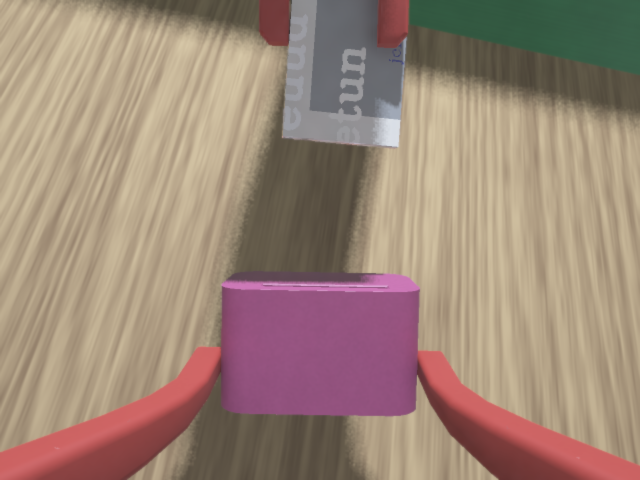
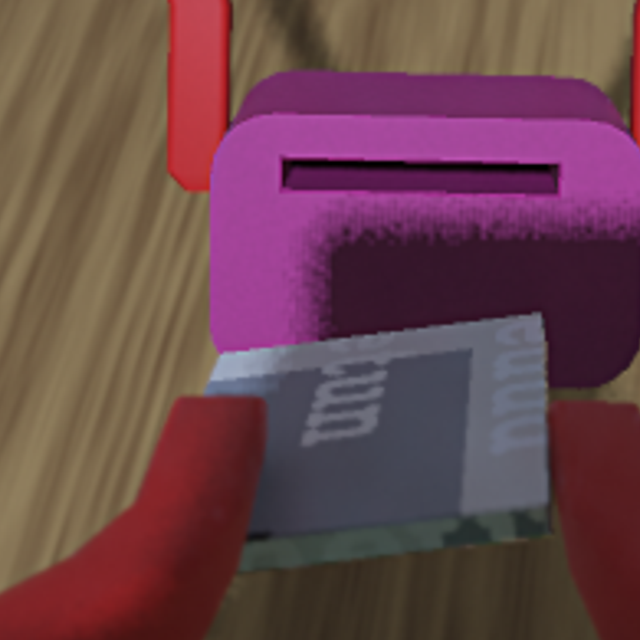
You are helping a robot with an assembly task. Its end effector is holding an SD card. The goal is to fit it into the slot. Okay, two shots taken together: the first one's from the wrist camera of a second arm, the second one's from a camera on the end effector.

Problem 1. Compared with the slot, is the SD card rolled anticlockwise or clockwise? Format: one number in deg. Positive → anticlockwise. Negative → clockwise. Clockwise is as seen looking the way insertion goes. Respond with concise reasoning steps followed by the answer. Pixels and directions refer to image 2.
Across its leading end, its midline runs from (223, 366) to (543, 325)
Matched to the slot, that would run from (221, 340) to (545, 351)
So it's rolled about 10° anticlockwise
So: 10
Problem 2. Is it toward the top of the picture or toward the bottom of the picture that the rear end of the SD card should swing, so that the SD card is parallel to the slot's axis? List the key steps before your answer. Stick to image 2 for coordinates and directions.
Leading end at (382, 346)
30 mm back along its center line: (344, 529)
If it were straight, that would be at (372, 506)
The difference has a component of 24.1 px toward the bottom of the picture
At about 16.51 px/mm, that's 24.1 / 16.51 = 1.5 mm
Its rear end leans asin(1.5 / 30) = 3° that way, so its leading end points toward the top of the picture
So: up
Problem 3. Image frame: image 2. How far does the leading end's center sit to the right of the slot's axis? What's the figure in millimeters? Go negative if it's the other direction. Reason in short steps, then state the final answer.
Leading end at (382, 346), slot at (420, 177)
Gap along the axis ≈ 28.6 mm
Pushed straight in, it lands at (389, 247)
Its miss has a component of 31.8 px to the left
Scale that way ≈ 11.2 px/mm
Offset = 31.8 / 11.2 = 2.8 mm
So: -2.8
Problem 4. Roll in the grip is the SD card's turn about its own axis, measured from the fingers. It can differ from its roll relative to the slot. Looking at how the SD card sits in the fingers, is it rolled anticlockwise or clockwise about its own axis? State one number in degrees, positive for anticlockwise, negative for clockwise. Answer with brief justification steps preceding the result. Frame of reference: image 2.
Across its leading end, its midline runs from (223, 366) to (543, 325)
Square in the fingers, that would run from (221, 340) to (545, 351)
So it's rolled about 10° anticlockwise
So: 10
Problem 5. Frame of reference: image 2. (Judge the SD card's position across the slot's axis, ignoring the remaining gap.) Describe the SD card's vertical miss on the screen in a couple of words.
Too far down
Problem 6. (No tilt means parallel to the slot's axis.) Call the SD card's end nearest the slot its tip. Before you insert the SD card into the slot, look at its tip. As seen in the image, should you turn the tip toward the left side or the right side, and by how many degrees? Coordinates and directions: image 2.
The left side, 3 degrees
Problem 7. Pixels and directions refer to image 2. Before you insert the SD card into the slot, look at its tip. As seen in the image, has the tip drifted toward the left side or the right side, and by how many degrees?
The right side, 3 degrees
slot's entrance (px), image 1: (325, 285)
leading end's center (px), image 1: (340, 143)
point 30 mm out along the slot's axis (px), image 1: (327, 132)
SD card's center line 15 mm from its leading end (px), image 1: (345, 69)
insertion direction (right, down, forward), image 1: [-0.02, 1.00, 0.08]
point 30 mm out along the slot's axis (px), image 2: (421, 267)
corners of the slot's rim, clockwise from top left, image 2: (282, 159), (559, 165), (558, 195), (282, 190)
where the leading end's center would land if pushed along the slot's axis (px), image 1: (337, 281)
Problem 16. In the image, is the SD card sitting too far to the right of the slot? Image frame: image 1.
Yes
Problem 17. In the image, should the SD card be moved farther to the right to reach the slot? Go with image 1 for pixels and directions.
No
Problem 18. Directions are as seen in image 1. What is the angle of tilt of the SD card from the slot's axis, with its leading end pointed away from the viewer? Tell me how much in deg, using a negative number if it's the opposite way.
-3
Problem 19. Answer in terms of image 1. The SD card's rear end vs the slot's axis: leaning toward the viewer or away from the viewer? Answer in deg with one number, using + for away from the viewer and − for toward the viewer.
3
